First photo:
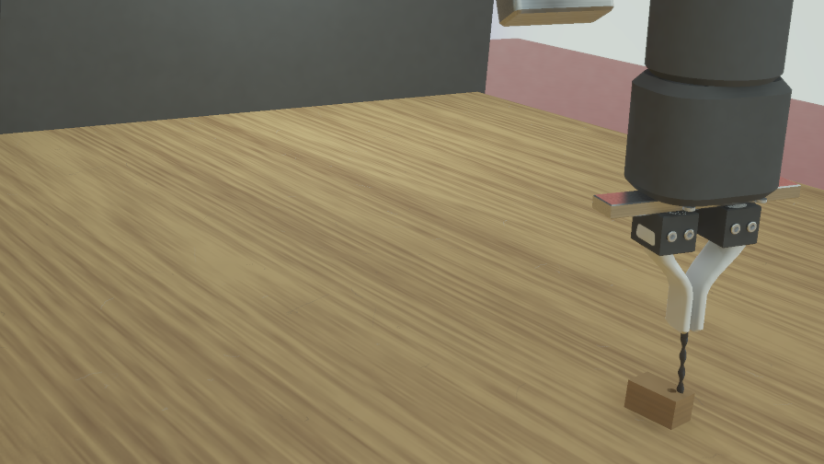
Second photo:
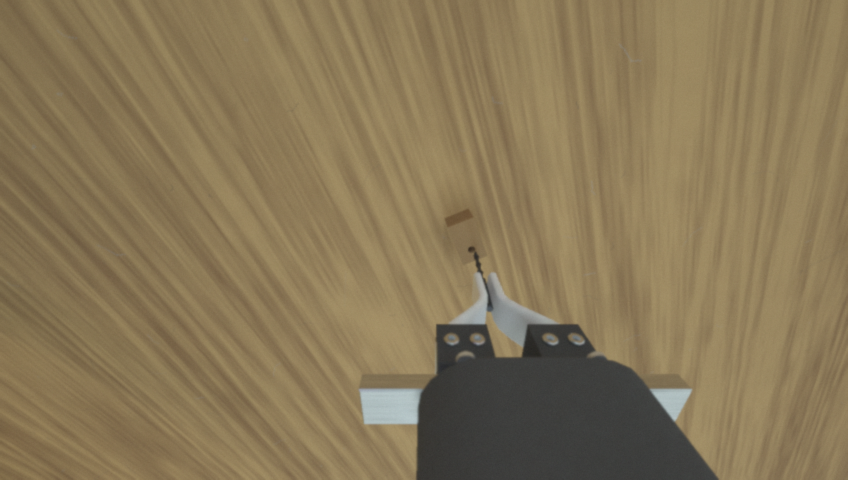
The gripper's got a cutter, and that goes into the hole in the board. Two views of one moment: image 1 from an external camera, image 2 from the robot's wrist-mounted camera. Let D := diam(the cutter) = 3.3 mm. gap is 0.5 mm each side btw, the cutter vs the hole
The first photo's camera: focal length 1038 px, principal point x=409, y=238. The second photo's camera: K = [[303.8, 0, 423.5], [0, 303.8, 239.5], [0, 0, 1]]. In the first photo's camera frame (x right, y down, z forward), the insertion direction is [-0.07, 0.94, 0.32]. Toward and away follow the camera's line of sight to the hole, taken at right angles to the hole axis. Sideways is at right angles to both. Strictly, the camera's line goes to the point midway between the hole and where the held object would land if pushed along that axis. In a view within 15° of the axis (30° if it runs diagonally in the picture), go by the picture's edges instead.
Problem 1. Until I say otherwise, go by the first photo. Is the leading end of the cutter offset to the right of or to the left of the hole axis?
right
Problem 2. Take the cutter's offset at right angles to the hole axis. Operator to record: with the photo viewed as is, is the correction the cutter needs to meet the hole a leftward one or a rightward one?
Leftward
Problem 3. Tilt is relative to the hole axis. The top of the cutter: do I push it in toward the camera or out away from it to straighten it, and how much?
Out away from the camera, 3 degrees
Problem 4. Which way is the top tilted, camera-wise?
Toward the camera.
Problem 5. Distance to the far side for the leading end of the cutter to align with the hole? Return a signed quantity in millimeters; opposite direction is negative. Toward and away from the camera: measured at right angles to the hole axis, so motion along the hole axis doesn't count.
+0.4
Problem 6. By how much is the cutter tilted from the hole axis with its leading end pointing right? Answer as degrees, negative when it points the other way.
+5
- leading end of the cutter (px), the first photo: x=680, y=392
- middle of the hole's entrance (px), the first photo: x=671, y=390
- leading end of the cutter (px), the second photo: x=476, y=253
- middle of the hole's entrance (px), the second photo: x=471, y=249
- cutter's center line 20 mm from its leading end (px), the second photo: x=480, y=272
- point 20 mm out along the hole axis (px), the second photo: x=479, y=267
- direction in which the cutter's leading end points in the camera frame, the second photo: [0.04, -0.43, 0.90]
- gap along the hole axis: 0.2 mm
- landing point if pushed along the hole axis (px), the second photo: x=475, y=253
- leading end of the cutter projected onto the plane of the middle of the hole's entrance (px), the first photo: x=679, y=392
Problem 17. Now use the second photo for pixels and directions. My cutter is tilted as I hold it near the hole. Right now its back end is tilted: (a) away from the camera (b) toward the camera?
b
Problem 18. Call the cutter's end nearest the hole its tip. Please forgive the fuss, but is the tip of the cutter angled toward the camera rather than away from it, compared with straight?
No
